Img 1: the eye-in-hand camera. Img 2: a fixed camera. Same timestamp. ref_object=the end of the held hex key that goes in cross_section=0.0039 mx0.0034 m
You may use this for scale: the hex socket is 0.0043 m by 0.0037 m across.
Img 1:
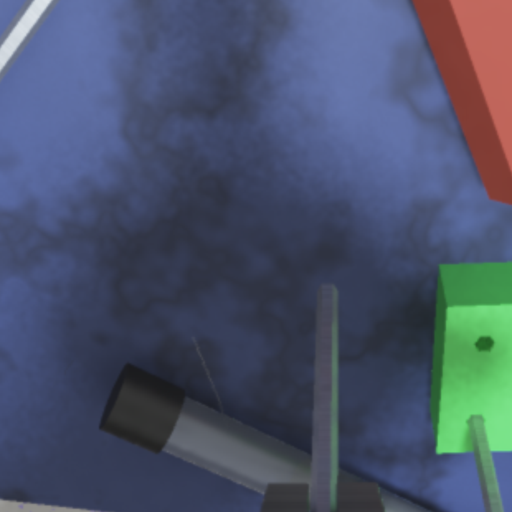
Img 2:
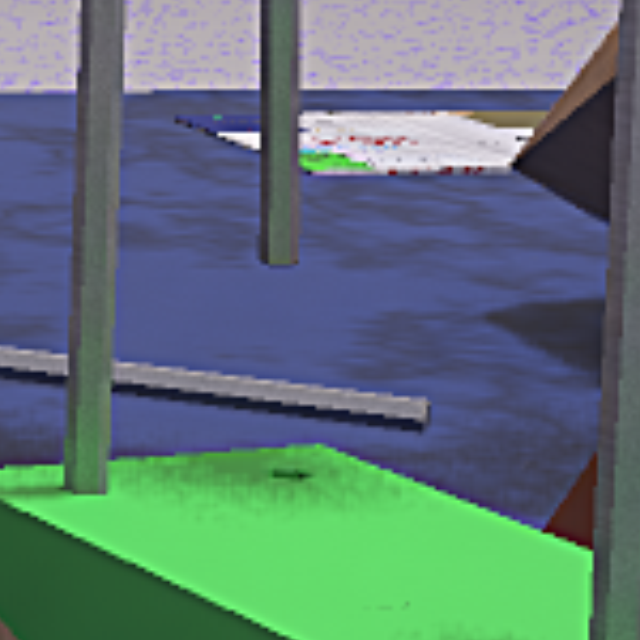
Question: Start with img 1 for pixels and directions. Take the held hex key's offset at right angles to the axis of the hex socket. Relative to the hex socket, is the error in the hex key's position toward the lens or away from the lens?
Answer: Toward the lens
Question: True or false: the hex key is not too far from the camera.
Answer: True
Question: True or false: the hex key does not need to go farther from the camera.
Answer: False
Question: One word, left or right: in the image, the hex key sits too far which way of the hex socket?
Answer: left
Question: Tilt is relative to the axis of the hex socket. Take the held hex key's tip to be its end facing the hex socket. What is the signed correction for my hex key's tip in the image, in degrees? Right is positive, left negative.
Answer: -2°
